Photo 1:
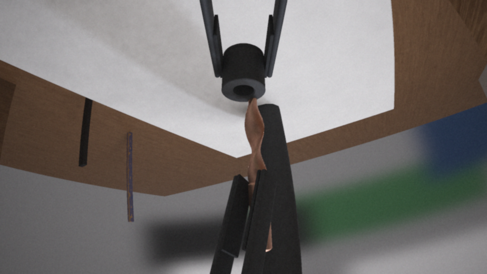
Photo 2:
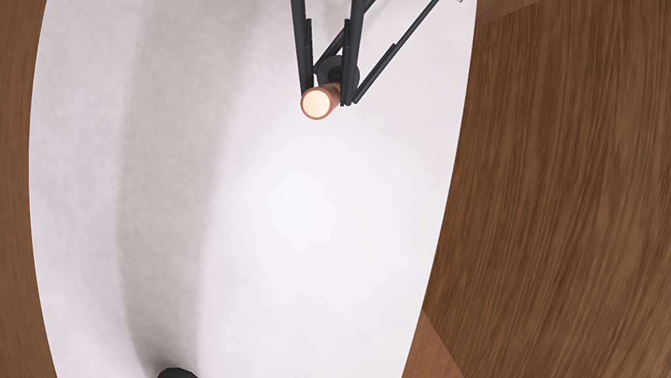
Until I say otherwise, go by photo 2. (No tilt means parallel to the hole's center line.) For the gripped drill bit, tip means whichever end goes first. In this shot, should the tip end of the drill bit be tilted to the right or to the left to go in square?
It should be tilted to the left.

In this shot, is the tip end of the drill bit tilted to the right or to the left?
It's tilted to the right.

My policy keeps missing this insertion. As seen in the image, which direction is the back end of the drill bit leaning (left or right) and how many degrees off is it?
Left, 5 degrees

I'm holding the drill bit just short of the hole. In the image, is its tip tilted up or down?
Up

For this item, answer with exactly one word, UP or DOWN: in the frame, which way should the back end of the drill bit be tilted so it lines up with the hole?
UP

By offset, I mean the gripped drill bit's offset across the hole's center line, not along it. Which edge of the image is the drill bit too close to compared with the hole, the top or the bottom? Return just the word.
bottom

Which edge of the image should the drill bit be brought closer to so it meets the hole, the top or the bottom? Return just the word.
top

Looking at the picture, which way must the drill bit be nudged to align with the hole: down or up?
Up

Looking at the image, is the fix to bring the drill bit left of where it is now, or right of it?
The fix is to bring it right.

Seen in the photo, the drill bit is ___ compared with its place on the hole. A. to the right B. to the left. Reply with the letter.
B

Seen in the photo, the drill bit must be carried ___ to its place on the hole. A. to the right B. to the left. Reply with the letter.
A
